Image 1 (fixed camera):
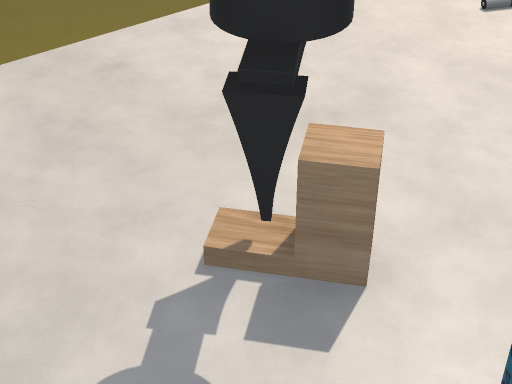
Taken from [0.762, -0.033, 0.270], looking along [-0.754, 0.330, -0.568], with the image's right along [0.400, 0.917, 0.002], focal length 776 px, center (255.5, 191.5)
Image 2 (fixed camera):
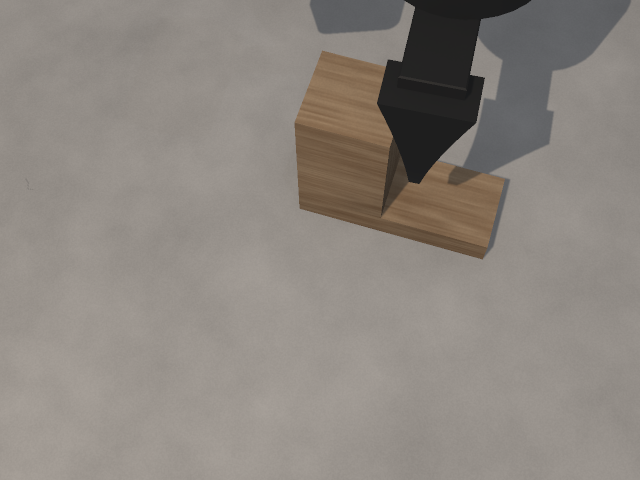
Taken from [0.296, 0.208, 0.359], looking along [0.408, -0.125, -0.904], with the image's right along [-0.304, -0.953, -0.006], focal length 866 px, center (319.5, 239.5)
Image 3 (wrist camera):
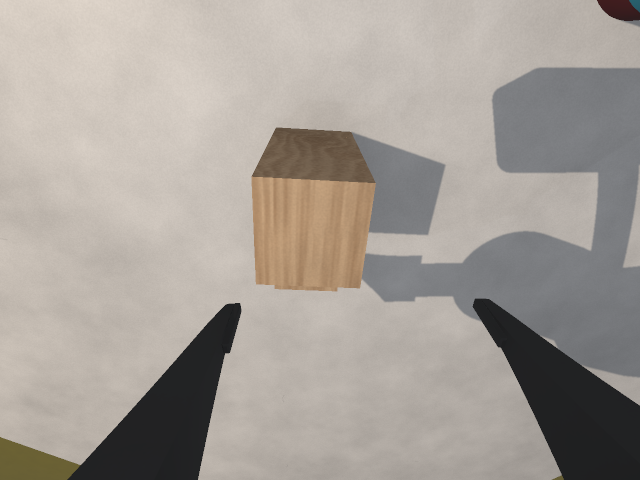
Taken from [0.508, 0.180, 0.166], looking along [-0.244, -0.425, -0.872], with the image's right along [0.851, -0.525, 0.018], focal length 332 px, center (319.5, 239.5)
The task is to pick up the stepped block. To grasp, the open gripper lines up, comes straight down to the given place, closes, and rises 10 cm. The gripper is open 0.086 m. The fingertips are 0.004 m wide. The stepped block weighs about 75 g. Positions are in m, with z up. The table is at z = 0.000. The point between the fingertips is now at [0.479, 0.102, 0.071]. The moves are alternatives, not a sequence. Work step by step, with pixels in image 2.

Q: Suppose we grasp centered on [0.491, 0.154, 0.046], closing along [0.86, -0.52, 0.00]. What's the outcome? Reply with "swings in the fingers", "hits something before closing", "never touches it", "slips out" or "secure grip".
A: Open fingertips: [281, 214] and [329, 47]
Their height above the table: 0.046 m
Way in: clear.
The fingers overlap it by 0.028 m from their tips.
Width at the pads: 0.034 m
Once gripped, the pads press on it head-on.
Weight: about 75 g
Center of mass: [369, 157], 0.027 m horizontally from the middle of where it's gripped
The pads can hold that.
Answer: secure grip

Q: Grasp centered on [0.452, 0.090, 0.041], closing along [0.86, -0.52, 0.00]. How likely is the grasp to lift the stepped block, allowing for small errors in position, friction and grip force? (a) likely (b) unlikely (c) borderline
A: Open fingertips: [462, 255] and [493, 83]
Their height above the table: 0.041 m
Way in: clear.
Between the pads: nothing. They close 0.029 m short of it.
Answer: b

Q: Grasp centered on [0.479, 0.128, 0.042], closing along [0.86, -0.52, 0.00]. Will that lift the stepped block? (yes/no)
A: Open fingertips: [350, 223] and [391, 56]
Their height above the table: 0.042 m
Way in: clear.
The fingers overlap it by 0.031 m from their tips.
Width at the pads: 0.036 m
Once gripped, the pads press on it head-on.
Weight: about 75 g
Center of mass: [369, 157], 0.001 m horizontally from the middle of where it's gripped
The pads can hold that.
Answer: yes

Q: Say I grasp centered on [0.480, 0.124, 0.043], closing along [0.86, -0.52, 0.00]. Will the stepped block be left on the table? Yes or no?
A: Open fingertips: [361, 218] and [401, 51]
Their height above the table: 0.043 m
Way in: clear.
The fingers overlap it by 0.030 m from their tips.
Width at the pads: 0.036 m
Once gripped, the pads press on it head-on.
Weight: about 75 g
Center of mass: [369, 157], 0.004 m horizontally from the middle of where it's gripped
The pads can hold that.
Answer: No

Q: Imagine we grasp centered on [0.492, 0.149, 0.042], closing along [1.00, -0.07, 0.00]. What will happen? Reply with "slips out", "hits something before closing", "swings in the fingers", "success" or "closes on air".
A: Open fingertips: [294, 47] and [341, 211]
Their height above the table: 0.042 m
Way in: clear.
The fingers overlap it by 0.032 m from their tips.
They meet a corner or a slope.
That's too steep for friction to hold.
Answer: slips out
